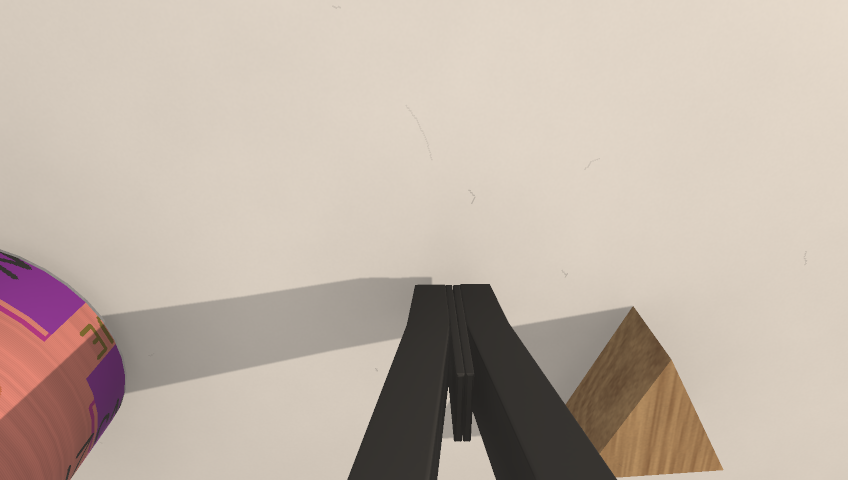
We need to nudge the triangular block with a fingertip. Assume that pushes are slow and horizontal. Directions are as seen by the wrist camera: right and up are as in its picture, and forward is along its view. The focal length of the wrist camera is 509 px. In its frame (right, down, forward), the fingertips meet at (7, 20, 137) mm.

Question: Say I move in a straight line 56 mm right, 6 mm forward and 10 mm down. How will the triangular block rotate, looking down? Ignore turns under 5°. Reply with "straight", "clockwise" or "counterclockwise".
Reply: clockwise
